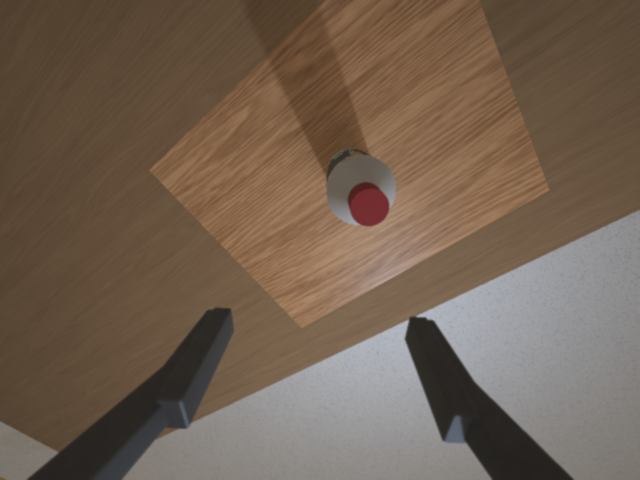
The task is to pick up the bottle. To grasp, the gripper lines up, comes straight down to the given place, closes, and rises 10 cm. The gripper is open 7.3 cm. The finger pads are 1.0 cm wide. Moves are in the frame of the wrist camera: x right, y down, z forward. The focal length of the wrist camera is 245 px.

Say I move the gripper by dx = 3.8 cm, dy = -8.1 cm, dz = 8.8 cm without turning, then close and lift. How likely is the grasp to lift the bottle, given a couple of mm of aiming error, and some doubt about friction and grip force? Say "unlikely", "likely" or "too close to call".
too close to call

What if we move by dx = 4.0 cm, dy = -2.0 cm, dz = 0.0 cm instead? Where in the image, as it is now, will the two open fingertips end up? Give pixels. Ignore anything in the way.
(327, 271) and (501, 279)

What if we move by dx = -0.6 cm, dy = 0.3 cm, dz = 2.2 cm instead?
(236, 310) and (378, 317)

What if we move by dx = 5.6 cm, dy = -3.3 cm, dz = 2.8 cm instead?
(356, 240) and (493, 246)

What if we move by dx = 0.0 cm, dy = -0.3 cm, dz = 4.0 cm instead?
(257, 293) and (382, 298)

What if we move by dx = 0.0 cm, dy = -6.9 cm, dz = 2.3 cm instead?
(249, 172) and (390, 177)

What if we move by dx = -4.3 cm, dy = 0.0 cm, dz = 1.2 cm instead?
(150, 311) and (304, 318)

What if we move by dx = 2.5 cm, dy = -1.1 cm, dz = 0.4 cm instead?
(294, 291) and (461, 299)

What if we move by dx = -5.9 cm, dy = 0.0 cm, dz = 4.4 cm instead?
(162, 295) and (282, 301)
